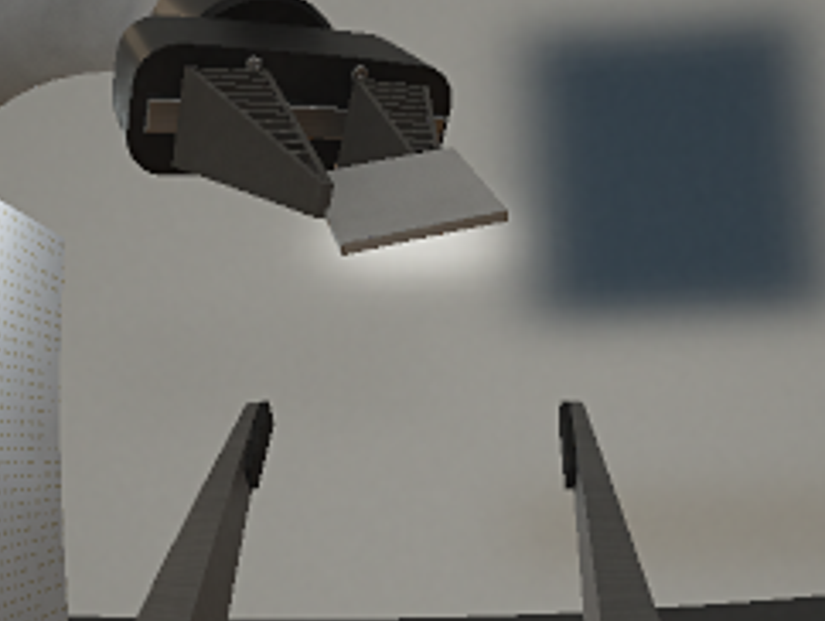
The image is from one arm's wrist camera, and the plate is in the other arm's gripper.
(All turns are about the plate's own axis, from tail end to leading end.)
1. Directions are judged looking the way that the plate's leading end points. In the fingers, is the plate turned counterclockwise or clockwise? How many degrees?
18° clockwise
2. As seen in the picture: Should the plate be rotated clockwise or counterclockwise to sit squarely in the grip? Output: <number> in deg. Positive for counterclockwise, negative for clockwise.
-18
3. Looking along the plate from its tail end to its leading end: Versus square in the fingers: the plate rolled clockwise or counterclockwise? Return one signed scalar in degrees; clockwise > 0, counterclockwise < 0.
18
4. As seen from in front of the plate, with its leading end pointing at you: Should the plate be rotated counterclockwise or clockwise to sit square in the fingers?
clockwise
